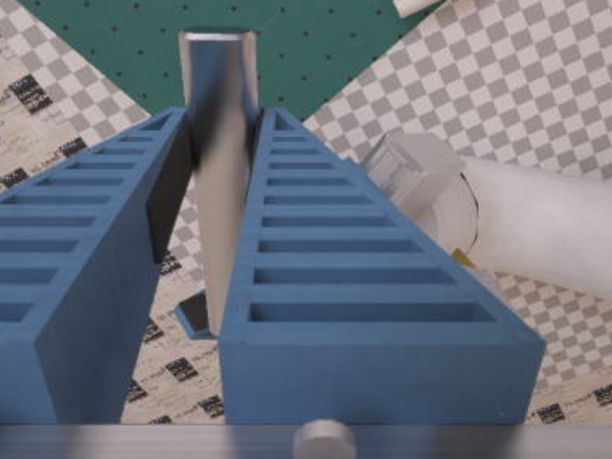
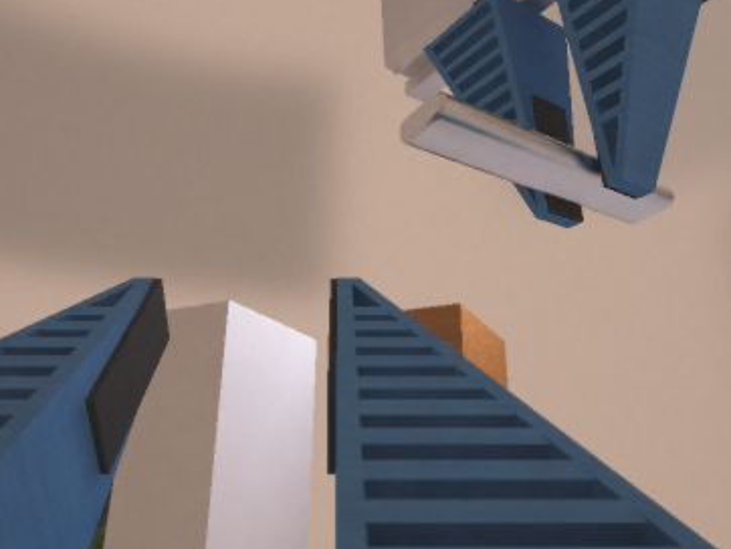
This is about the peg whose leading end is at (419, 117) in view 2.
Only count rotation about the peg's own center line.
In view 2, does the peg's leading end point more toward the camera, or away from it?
toward
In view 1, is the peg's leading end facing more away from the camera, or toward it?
away
